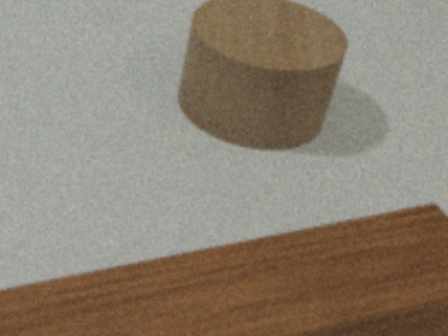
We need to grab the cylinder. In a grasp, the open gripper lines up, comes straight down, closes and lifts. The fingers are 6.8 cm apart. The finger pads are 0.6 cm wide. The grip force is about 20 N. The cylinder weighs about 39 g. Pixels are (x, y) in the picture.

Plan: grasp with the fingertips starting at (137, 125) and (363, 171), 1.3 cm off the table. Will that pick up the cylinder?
No.
